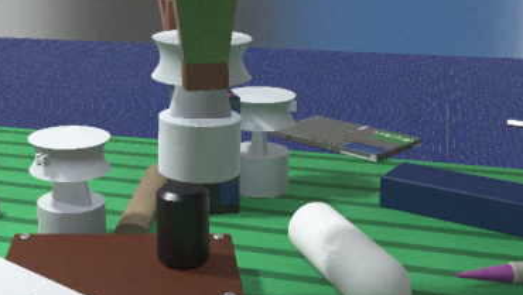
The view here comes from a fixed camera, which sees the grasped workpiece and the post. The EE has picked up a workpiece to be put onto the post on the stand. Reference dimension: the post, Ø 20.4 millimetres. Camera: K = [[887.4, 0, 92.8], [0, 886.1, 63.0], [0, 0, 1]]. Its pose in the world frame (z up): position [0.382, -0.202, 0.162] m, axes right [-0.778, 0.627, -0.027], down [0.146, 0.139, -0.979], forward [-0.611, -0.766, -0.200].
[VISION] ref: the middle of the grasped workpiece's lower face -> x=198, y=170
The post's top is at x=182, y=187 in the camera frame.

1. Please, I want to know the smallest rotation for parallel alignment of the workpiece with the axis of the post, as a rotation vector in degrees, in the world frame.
[1, 1, 0]

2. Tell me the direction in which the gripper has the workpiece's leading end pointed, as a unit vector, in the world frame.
[0.02, -0.01, -1.00]

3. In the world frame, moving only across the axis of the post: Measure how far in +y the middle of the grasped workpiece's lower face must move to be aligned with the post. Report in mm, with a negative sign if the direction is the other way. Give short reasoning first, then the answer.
Move right ≈ -6.1 mm, along [-0.71, 0.71, 0.00]
Move away from the camera ≈ 3.0 mm, along [-0.71, -0.71, 0.00]
y: -6.1 × 0.71 + 3.0 × -0.71 = -6.5 mm
Final answer: -6.5

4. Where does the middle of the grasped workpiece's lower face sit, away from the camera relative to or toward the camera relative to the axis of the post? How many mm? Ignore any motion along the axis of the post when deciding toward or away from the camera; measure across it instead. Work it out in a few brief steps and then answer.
Leading end at x=198, y=170, post at x=182, y=187
Gap along the axis ≈ 7.8 mm
Pushed straight on, it lands at x=198, y=190
Its miss has a component of 2.6 px toward the camera
Scale that way ≈ 0.89 px/mm
Offset = 2.6 / 0.89 = 2.9 mm
Final answer: Toward, 2.9 mm

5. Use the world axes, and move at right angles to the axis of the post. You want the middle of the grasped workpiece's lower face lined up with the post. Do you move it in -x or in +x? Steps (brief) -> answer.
Move right ≈ -6.1 mm, along [-0.71, 0.71, 0.00]
Move away from the camera ≈ 3.0 mm, along [-0.71, -0.71, 0.00]
x: -6.1 × -0.71 + 3.0 × -0.71 = 2.2 mm
Final answer: +x
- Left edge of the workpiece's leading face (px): x=158, y=169
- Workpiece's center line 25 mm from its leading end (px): x=200, y=106
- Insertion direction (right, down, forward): [0.03, 0.98, 0.20]
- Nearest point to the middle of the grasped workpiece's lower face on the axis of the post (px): x=182, y=168
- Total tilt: 1°
